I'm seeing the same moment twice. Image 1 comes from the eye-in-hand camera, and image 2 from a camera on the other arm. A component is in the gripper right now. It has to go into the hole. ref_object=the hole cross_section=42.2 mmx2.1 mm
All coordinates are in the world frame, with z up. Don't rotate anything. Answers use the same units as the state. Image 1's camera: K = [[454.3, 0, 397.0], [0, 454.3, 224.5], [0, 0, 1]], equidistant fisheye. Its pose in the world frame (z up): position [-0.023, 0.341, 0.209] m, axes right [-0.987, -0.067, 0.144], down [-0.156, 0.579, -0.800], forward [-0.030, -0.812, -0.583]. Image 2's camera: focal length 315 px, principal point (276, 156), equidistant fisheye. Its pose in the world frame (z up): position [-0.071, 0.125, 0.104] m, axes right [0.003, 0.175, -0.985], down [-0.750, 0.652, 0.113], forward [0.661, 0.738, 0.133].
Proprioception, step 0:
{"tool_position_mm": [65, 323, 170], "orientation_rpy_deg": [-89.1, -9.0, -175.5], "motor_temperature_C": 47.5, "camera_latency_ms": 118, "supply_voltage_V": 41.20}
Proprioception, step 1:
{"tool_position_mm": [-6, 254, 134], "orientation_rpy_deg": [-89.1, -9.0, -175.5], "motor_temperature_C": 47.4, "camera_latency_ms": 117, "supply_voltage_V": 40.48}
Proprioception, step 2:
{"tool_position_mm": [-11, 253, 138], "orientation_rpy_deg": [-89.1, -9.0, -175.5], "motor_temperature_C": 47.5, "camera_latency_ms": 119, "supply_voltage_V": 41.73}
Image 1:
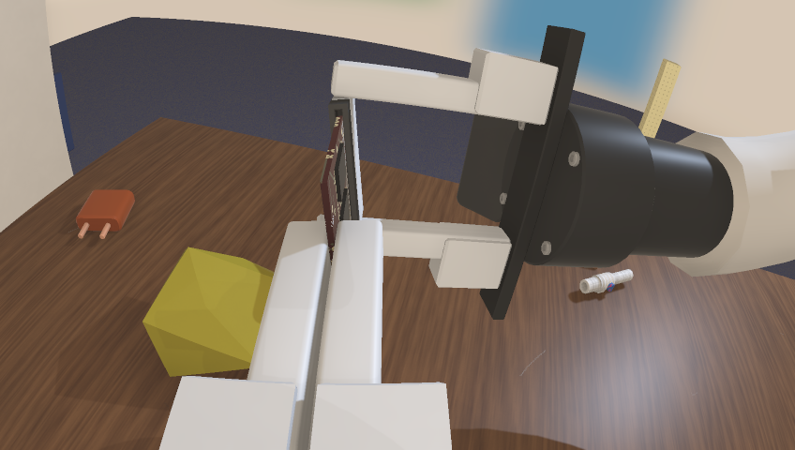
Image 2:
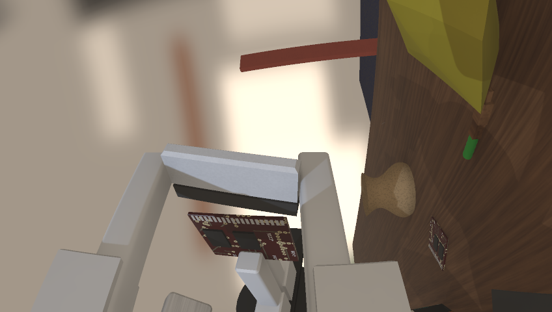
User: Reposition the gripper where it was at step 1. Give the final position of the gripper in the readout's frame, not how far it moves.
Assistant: [-6, 254, 134]

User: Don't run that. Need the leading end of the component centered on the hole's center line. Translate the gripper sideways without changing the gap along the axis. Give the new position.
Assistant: [-10, 253, 136]
